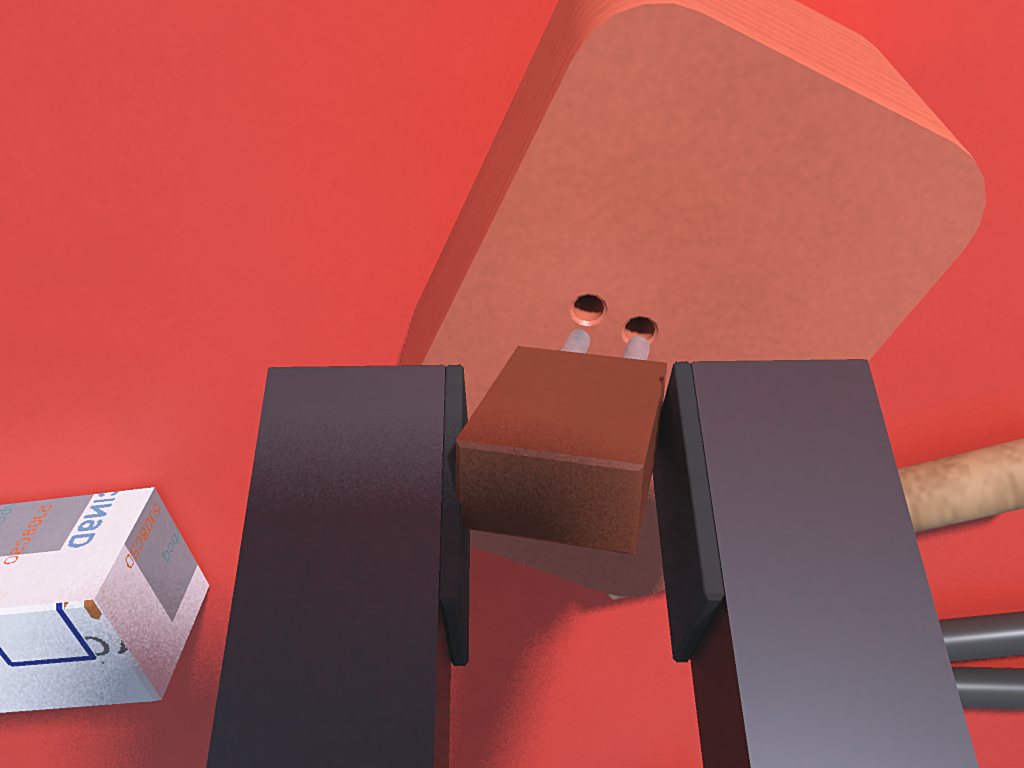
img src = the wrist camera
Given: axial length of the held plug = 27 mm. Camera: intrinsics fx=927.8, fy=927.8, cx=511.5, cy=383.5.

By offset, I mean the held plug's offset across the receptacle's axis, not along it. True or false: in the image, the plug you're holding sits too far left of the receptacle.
True

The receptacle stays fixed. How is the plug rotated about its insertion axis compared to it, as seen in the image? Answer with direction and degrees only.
counterclockwise 25 degrees

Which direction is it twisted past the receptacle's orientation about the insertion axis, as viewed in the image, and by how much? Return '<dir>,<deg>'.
counterclockwise,25

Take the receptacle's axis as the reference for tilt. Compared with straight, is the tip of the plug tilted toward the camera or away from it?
The tip is tilted 14° away from the camera.

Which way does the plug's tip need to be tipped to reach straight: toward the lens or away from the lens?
Toward the lens, by 14°.

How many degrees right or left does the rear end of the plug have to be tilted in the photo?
9° right.

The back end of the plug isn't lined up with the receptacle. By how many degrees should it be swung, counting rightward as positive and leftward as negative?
+9°

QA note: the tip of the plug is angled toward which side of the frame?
Right
